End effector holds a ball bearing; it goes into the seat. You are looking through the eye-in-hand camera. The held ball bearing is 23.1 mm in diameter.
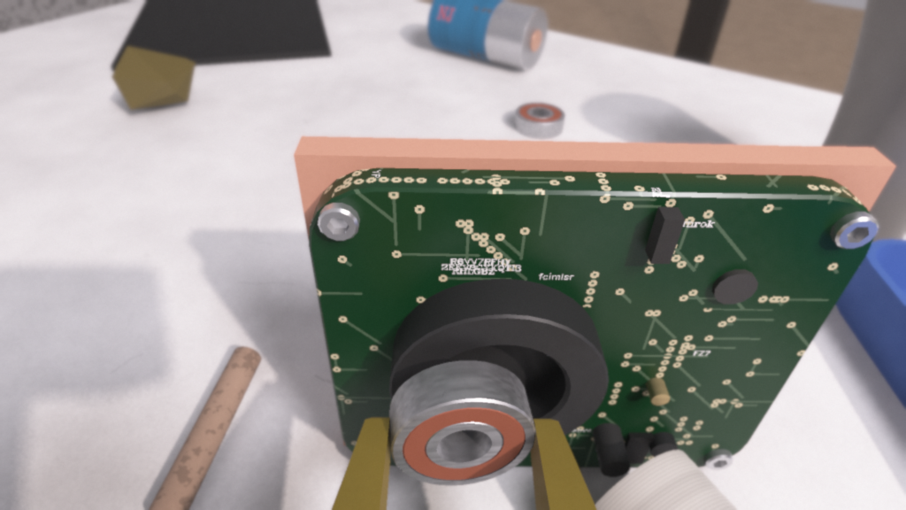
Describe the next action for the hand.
Tilt the ball bearing's rear end 6° to the left, pivoting on its leading end. Shift the ball bearing 6.9 mm to the right and 1.1 mm away from the viewer. Then slide it straight in.
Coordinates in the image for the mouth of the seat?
(498, 393)
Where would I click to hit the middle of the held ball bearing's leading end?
(458, 407)
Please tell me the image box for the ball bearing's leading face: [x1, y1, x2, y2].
[390, 360, 525, 447]
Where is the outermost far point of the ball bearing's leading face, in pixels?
(462, 446)
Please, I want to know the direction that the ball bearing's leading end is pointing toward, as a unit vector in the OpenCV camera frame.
[-0.11, -0.61, 0.78]
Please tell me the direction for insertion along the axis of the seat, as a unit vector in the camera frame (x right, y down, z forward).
[-0.01, -0.63, 0.77]
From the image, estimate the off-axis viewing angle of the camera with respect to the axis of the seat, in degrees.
53°
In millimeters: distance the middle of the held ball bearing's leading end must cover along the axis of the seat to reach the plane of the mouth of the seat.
3.3 mm
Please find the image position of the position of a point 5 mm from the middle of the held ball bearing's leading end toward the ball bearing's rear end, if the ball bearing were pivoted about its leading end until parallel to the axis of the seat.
(459, 433)
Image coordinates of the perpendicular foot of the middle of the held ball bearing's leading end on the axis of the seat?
(499, 409)
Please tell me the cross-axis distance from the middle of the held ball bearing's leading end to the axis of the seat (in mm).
7.0 mm
